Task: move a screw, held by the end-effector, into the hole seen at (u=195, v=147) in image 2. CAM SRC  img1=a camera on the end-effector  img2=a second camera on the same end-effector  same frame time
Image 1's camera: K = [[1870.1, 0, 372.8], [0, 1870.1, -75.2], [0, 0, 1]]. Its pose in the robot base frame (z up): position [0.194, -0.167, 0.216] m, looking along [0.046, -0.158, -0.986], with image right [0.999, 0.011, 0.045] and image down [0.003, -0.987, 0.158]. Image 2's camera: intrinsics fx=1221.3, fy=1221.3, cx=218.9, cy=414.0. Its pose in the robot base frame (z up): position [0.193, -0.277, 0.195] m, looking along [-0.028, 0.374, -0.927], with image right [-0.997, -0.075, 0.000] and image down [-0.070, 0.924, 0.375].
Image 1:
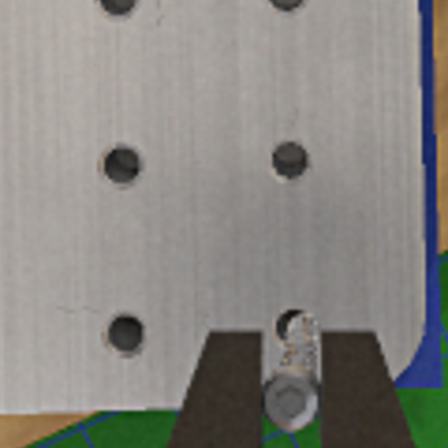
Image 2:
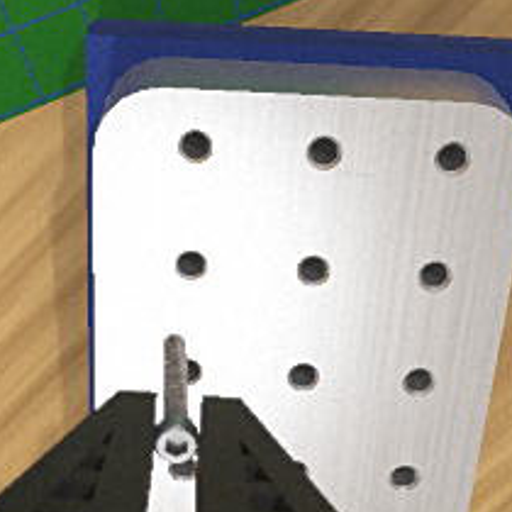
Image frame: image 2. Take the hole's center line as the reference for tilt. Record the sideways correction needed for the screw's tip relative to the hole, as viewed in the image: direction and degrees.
Right, 3°

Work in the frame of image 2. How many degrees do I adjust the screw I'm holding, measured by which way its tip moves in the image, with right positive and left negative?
3°

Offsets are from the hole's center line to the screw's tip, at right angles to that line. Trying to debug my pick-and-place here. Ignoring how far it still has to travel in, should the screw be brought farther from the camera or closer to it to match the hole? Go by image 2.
Closer

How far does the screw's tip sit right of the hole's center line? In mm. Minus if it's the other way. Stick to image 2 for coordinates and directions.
-0.7

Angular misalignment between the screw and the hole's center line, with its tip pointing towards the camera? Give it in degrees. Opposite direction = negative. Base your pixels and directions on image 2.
-1
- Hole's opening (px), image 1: [294, 328]
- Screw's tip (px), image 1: [303, 329]
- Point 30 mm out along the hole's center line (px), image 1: [294, 394]
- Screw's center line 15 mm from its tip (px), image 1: [296, 372]
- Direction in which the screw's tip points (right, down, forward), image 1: [0.00, -0.02, 1.00]
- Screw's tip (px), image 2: [174, 343]
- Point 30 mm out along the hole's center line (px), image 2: [189, 225]
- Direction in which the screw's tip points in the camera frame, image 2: [-0.04, -0.50, 0.86]
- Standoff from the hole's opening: 44.2 mm
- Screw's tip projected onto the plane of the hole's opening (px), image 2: [186, 206]
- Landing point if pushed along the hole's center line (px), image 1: [301, 246]
